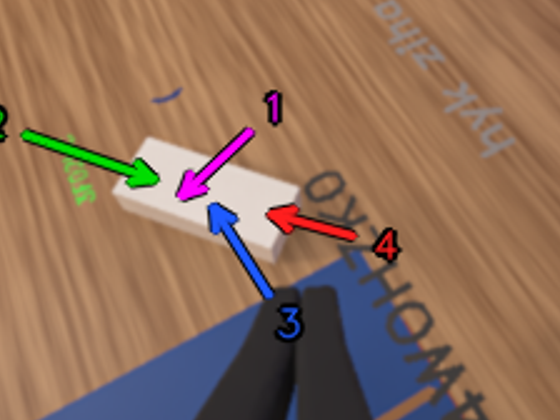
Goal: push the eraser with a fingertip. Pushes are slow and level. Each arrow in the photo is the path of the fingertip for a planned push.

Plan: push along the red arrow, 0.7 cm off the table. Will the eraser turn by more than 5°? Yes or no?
No
